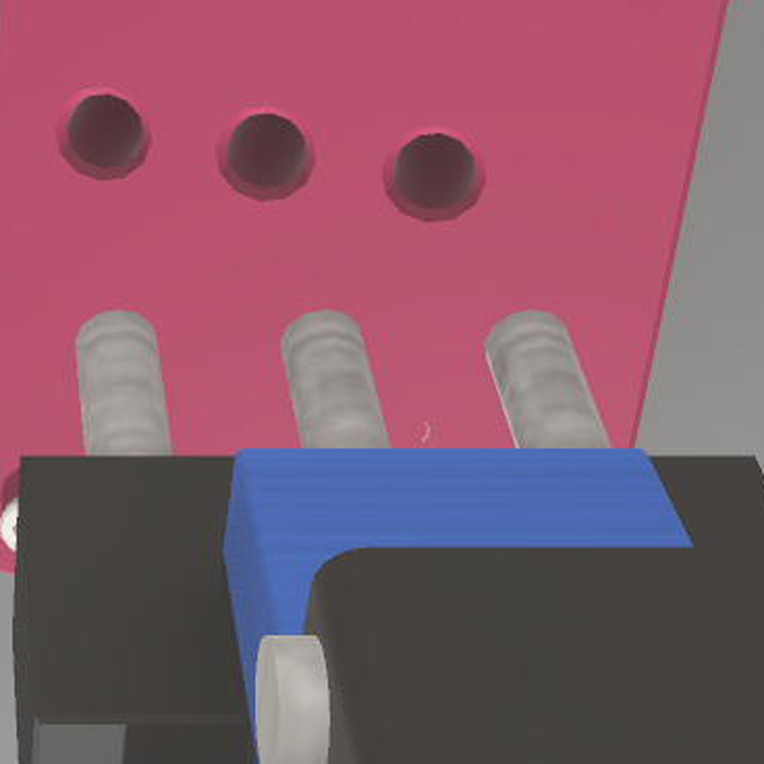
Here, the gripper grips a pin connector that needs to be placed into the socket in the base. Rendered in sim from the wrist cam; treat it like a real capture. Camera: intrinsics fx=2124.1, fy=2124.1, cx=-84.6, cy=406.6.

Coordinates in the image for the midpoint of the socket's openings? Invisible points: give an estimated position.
(265, 154)
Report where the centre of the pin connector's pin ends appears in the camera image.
(320, 342)
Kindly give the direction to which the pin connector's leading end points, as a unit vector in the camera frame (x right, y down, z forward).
[0.00, -0.64, 0.77]
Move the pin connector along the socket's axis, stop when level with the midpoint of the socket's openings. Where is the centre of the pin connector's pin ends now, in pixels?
(368, 159)
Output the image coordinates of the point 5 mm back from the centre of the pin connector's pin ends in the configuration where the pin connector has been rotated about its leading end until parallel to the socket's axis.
(311, 377)
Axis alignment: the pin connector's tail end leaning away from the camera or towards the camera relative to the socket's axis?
Away
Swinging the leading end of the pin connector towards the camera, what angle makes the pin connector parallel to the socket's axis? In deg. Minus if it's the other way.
-10
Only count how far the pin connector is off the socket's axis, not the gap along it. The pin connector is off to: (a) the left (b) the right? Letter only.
b
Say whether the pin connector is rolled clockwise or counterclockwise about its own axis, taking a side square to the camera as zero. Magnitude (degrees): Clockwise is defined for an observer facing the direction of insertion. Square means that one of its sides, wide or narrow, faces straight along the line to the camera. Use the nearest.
Clockwise, 17°
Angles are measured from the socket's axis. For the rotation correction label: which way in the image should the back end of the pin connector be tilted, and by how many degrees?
Left, 18°
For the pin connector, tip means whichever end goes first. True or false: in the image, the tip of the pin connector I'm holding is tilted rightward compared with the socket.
False
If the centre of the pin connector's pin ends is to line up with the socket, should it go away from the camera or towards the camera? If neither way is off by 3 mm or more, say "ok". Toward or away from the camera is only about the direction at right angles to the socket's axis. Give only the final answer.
ok
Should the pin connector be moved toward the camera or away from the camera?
away from the camera
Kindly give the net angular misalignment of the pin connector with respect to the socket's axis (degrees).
21°
